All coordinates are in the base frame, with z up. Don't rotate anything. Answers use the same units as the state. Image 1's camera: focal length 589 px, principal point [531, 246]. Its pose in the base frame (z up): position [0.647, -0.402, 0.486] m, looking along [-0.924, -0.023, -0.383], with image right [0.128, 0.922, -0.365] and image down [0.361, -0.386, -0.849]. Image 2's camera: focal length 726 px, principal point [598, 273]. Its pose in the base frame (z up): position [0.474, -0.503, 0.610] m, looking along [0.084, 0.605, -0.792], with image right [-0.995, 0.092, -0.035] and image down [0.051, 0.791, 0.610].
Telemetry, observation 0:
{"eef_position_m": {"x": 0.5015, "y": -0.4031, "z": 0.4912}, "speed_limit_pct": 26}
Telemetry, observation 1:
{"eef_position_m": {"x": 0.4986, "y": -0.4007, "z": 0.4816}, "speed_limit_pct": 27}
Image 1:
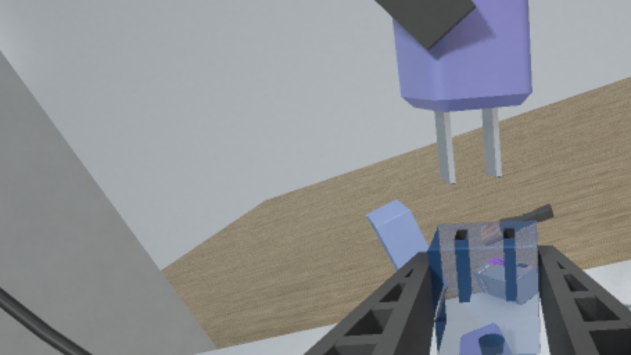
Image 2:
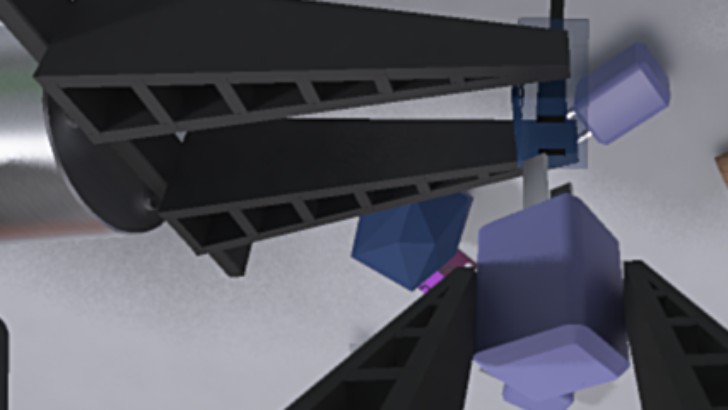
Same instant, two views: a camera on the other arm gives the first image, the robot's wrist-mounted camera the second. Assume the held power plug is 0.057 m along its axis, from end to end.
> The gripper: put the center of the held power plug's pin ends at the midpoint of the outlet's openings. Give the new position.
{"x": 0.4988, "y": -0.4034, "z": 0.4667}
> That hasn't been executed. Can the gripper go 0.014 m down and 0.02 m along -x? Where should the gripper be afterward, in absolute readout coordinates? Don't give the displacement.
{"x": 0.4786, "y": -0.4007, "z": 0.4676}
